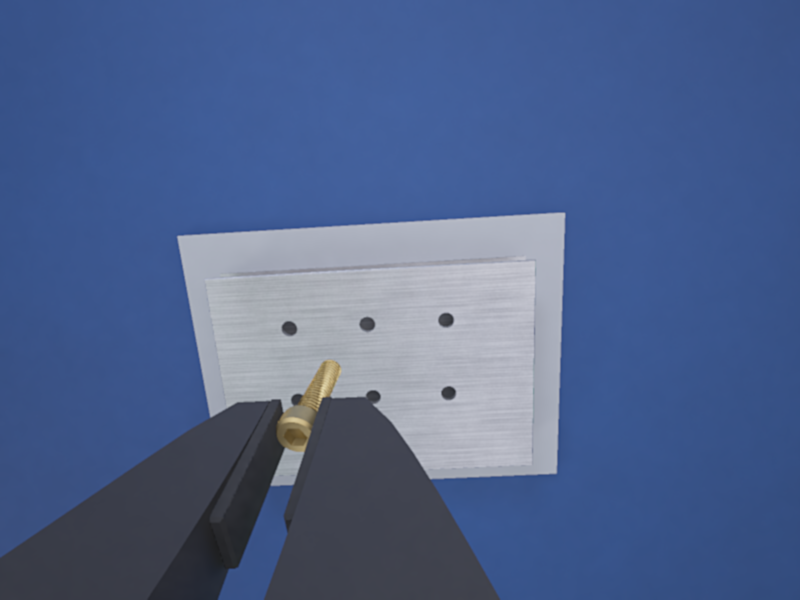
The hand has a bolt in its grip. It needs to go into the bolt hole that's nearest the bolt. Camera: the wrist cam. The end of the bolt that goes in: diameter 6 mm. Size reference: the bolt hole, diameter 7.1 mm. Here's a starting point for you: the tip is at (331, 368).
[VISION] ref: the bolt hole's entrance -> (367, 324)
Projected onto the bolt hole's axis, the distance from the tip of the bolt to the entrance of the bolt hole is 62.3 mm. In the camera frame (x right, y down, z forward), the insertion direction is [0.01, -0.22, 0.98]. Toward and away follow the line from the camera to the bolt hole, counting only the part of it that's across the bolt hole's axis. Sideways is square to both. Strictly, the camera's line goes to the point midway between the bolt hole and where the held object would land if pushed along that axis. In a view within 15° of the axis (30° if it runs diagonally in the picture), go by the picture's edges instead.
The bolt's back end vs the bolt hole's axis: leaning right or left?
left
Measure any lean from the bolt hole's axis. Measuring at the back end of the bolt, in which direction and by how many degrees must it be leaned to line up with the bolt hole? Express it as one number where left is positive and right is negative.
-2°
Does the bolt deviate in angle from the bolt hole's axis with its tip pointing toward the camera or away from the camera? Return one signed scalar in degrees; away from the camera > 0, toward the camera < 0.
-13
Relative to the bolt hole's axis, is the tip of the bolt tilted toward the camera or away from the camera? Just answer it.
toward
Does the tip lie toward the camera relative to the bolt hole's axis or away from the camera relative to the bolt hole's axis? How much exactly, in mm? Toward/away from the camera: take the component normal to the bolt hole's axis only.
toward, 4.0 mm
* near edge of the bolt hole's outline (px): (370, 317)
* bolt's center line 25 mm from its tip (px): (296, 435)
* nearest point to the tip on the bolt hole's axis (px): (344, 388)
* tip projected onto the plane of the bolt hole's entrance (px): (358, 311)
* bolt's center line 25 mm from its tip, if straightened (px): (307, 416)
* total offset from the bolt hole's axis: 6.8 mm
